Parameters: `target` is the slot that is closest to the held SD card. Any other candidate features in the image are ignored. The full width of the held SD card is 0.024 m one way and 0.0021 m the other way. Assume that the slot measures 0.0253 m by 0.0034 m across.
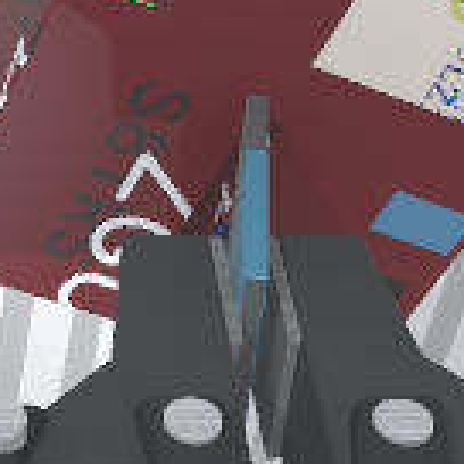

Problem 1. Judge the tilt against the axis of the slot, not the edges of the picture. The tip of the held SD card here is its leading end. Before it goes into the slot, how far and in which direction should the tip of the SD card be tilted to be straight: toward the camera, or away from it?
7° toward the camera
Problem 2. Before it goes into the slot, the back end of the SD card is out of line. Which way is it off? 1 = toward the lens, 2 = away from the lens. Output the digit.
1
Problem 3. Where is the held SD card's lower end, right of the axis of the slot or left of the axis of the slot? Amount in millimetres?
Right, 3.9 mm
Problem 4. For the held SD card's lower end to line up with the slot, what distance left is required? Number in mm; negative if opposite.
+3.9
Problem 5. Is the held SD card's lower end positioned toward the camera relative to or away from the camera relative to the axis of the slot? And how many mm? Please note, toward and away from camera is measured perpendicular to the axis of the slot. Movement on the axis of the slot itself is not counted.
Toward, 2.2 mm
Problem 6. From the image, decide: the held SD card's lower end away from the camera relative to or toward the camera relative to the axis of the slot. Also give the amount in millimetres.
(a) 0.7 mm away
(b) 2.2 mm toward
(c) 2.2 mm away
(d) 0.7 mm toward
b
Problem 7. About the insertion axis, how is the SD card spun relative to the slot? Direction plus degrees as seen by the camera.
CCW 22°
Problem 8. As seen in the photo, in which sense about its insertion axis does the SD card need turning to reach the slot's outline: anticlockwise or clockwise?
clockwise
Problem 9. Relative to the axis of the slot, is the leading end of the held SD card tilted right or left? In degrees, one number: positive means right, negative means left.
+8
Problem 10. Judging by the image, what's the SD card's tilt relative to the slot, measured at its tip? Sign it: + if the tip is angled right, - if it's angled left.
8°
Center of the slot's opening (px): [209, 210]
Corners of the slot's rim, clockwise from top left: [253, 115], [282, 126], [169, 297], [142, 288]
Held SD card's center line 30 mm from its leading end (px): [240, 372]
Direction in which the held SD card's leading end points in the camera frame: [0.16, -0.55, 0.82]
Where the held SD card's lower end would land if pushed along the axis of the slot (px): [242, 186]
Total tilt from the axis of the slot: 10°
